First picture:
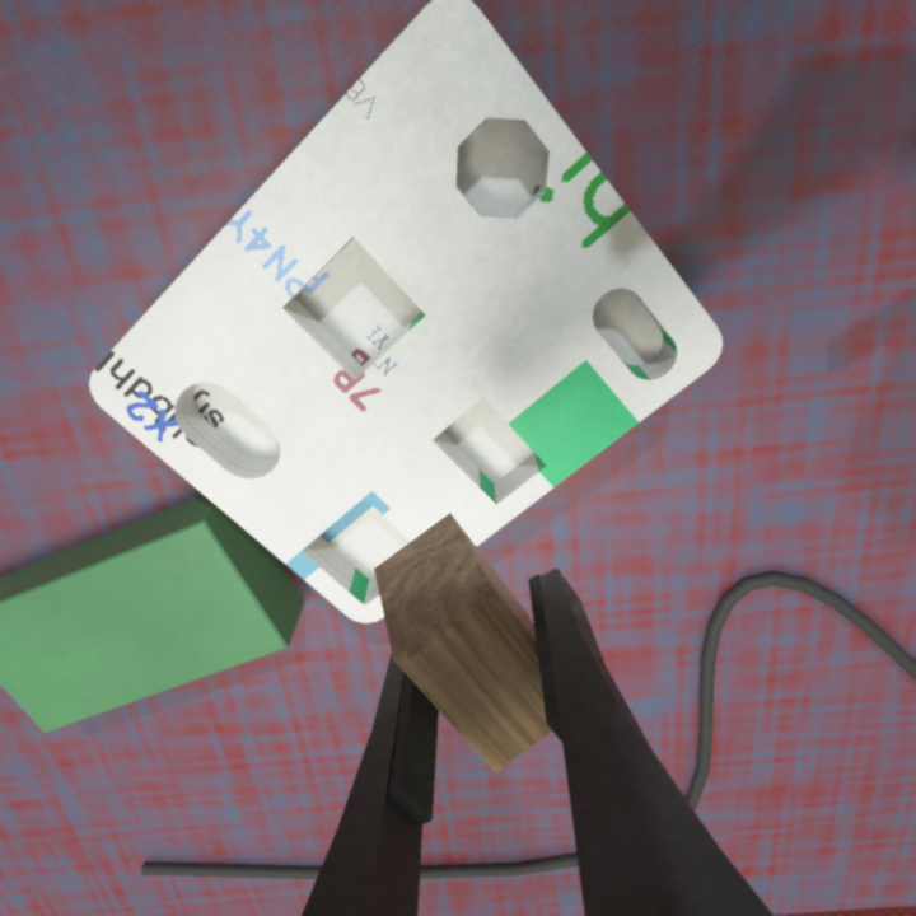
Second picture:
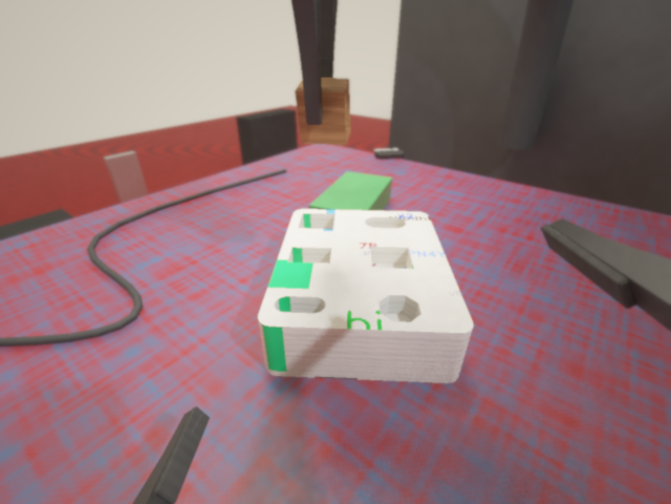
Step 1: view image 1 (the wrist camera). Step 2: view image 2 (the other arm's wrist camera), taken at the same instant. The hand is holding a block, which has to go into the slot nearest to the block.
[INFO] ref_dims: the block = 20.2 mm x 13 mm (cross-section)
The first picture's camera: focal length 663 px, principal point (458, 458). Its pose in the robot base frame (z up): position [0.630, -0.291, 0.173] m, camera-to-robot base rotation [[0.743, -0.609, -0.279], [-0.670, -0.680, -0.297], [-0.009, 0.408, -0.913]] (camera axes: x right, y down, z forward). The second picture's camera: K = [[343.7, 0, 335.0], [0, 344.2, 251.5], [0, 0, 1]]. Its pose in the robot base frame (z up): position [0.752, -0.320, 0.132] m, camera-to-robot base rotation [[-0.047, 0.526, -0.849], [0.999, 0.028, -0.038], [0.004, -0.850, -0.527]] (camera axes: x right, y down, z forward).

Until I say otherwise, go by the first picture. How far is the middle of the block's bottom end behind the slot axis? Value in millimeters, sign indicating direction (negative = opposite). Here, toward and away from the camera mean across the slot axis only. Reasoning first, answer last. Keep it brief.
The first picture: leading end at (451, 588), slot at (489, 453)
The second picture: leading end at (326, 138), slot at (310, 254)
Let g be the gap along the axis, d the offset away from the first picture's camera, and s the offset to the right in the first picture
s ≈ -7.5 mm
In the first picture it looks 18.9 mm out along the axis: 0.4 g + 0.91 d + 0.06 s = 18.9
In the second picture it looks 52.8 mm out along the axis: 0.85 g + 0.39 d - 0.36 s = 52.8
Solving: g = 61.6 mm, d = -5.8 mm
Answer: -5.8

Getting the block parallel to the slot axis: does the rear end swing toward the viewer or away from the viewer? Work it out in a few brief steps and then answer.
Leading end at (451, 588)
20 mm back along its center line: (486, 667)
If it were straight, that would be at (448, 689)
The difference has a component of 16.9 px toward the viewer
At about 6.71 px/mm, that's 16.9 / 6.71 = 2.5 mm
Its rear end leans asin(2.5 / 20) = 7° that way, so its leading end points away from the viewer
Answer: away

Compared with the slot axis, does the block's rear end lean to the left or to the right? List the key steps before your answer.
Leading end at (451, 588)
20 mm back along its center line: (486, 667)
If it were straight, that would be at (448, 689)
The difference has a component of 38.5 px to the right
At about 8.62 px/mm, that's 38.5 / 8.62 = 4.5 mm
Its rear end leans asin(4.5 / 20) = 13° that way, so its leading end points to the left
Answer: right

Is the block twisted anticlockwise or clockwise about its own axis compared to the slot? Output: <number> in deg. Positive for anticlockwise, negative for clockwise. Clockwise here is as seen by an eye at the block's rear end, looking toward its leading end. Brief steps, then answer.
Across its leading end, its midline runs from (419, 612) to (484, 564)
Matched to the slot, that would run from (423, 615) to (480, 561)
So it's rolled about 8° clockwise
Answer: -8
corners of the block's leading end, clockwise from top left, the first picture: (381, 566), (447, 517), (517, 608), (455, 654)
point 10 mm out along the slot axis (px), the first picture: (491, 471)
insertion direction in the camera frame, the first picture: [0.01, -0.41, 0.91]
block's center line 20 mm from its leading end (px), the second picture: (323, 93)
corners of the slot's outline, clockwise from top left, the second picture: (291, 246), (331, 247), (330, 263), (287, 262)
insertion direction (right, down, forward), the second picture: [0.00, 0.85, 0.53]
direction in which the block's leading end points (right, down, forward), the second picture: [0.05, 0.69, 0.72]
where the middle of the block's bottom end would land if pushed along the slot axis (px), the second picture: (327, 253)
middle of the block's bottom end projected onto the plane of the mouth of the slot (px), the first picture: (456, 429)

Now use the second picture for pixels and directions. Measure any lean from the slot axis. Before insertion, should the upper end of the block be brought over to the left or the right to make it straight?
right
